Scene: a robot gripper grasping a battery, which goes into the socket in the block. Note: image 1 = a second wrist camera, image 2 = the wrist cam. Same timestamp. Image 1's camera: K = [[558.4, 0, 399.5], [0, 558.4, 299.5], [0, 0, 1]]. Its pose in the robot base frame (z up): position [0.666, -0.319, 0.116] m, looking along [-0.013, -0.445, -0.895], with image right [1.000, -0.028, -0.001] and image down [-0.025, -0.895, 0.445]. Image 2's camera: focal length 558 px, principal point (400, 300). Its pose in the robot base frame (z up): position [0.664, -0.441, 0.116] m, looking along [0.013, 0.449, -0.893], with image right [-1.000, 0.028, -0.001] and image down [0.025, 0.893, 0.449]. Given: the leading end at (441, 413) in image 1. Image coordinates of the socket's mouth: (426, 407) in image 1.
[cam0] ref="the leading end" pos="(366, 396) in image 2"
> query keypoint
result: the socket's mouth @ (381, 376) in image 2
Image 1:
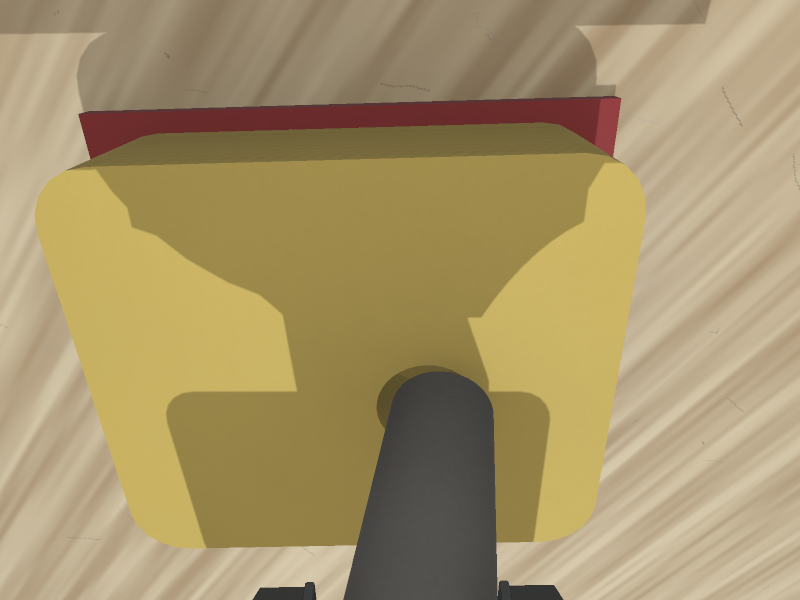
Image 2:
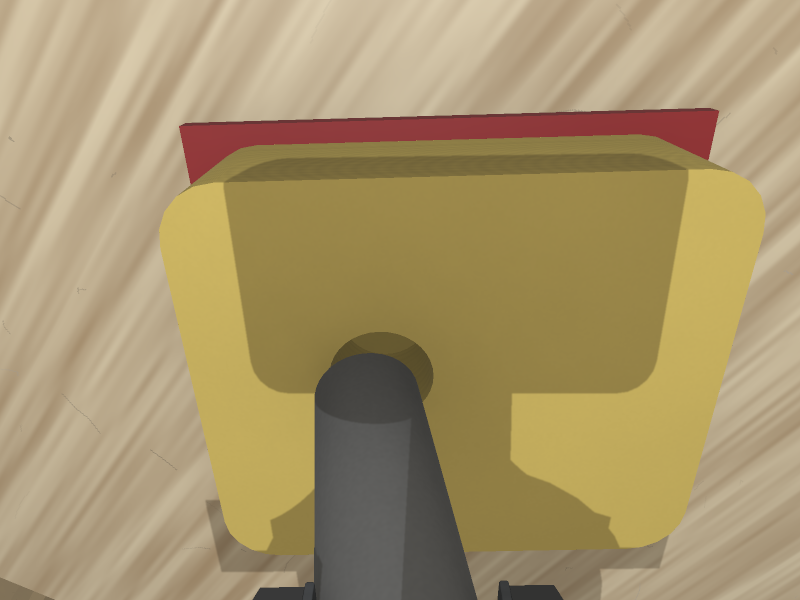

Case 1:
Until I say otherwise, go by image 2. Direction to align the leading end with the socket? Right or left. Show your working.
Leading end at (366, 396), socket at (381, 376)
Gap along the axis ≈ 3.6 mm
Pushed straight in, it lands at (368, 384)
Its miss has a component of 13.0 px left
Scale that way ≈ 5.52 px/mm
Offset = 13.0 / 5.52 = 2.4 mm
So: right
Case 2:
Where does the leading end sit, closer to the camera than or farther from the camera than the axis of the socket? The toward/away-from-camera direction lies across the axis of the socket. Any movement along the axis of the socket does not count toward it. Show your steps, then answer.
Image 2: leading end at (366, 396), socket at (381, 376)
Image 1: leading end at (441, 413), socket at (426, 407)
Let g be the gap along the axis, d the offset away from image 2's camera, and s the offset to the right in image 2
s ≈ -2.4 mm
In image 2 it looks 3.5 mm out along the axis: 0.57 g + 0.82 d + 0.02 s = 3.5
In image 1 it looks 1.1 mm out along the axis: 0.61 g - 0.78 d - 0.12 s = 1.1
Solving: g = 3.6 mm, d = 1.8 mm
So: farther
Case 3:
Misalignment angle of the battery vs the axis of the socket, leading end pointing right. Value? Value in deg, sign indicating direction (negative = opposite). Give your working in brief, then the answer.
Leading end at (366, 396)
30 mm back along its center line: (386, 536)
If it were straight, that would be at (354, 537)
The difference has a component of 31.5 px right
At about 7.8 px/mm, that's 31.5 / 7.8 = 4.0 mm
Its rear end leans asin(4.0 / 30) = 8° that way, so its leading end points left
So: -8
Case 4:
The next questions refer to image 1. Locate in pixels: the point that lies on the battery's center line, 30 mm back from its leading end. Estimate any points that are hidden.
(426, 554)
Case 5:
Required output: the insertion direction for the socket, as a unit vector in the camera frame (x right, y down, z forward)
[0.00, -0.45, 0.90]
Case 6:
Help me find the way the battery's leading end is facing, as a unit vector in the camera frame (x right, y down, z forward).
[0.14, -0.44, 0.89]
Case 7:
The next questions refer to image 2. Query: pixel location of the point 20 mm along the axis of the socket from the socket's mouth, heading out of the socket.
(377, 453)
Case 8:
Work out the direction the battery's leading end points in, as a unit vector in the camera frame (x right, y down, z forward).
[-0.13, -0.45, 0.88]
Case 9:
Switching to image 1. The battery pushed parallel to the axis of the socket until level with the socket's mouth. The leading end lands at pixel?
(440, 400)
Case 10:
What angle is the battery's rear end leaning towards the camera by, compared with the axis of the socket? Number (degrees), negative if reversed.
1
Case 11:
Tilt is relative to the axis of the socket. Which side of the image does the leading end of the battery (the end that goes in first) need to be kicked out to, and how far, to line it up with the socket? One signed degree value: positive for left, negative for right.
8°
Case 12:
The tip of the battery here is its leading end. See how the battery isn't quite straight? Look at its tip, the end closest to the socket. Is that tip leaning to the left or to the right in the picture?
Right
